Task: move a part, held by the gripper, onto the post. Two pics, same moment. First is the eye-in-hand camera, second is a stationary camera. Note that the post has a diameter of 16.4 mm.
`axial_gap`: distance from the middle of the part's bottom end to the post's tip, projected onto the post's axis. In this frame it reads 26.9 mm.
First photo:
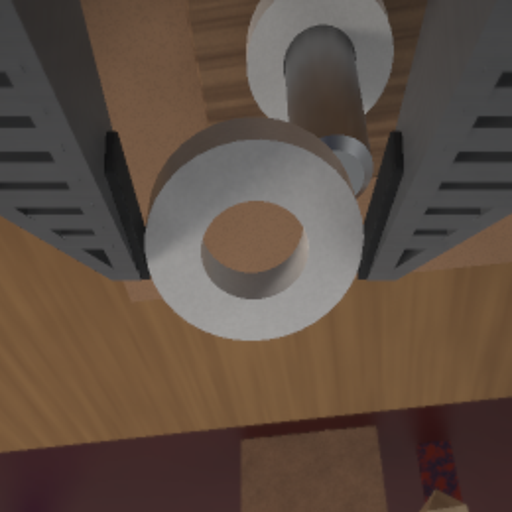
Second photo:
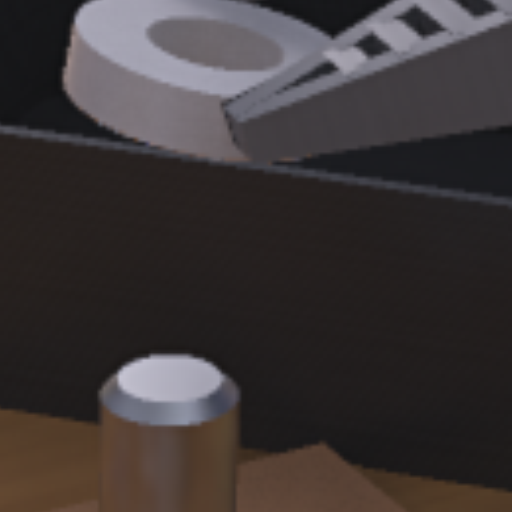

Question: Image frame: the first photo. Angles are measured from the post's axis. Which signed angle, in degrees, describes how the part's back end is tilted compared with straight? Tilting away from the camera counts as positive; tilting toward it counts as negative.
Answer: -9°

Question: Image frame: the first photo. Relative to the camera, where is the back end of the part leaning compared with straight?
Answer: Toward the camera

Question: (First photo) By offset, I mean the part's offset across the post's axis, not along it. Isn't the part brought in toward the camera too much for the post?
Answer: Yes

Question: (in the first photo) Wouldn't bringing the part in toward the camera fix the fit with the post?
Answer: No

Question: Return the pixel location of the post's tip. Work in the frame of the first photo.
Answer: (333, 179)

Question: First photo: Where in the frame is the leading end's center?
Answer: (252, 227)

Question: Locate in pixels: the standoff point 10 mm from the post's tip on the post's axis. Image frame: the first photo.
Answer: (337, 212)

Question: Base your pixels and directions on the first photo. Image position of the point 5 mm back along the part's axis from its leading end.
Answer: (253, 243)

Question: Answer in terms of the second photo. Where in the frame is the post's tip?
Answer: (169, 378)

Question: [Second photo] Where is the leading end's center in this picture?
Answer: (203, 105)

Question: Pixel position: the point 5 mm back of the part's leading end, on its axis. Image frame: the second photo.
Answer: (211, 67)

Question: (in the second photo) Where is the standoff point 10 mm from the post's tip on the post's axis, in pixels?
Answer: (171, 300)

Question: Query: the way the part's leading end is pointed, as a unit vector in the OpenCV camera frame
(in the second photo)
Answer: [-0.20, 0.96, 0.21]

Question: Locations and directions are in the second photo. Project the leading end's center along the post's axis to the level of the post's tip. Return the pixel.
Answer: (200, 309)

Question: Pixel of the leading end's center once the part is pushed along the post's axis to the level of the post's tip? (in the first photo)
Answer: (250, 132)
